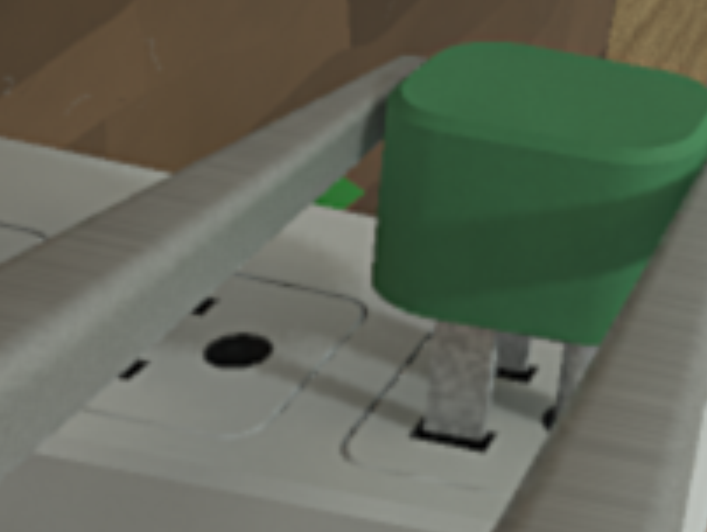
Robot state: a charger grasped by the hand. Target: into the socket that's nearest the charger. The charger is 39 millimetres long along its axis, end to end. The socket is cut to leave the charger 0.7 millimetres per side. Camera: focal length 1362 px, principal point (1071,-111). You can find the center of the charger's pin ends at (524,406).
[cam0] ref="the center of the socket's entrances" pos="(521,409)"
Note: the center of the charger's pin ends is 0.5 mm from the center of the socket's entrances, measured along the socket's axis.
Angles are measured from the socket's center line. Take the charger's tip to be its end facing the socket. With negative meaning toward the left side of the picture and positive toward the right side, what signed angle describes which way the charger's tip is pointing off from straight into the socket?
+2°
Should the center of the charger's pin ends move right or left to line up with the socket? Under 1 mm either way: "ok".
ok
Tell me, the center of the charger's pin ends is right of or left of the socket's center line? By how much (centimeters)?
0.0 cm
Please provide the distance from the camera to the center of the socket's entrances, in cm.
17.8 cm
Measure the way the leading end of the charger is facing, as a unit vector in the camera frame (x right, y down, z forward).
[-0.20, 0.95, 0.23]
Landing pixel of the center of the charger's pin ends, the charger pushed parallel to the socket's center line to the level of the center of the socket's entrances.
(523,410)
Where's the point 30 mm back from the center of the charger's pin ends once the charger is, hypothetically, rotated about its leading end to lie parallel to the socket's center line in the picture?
(566,170)
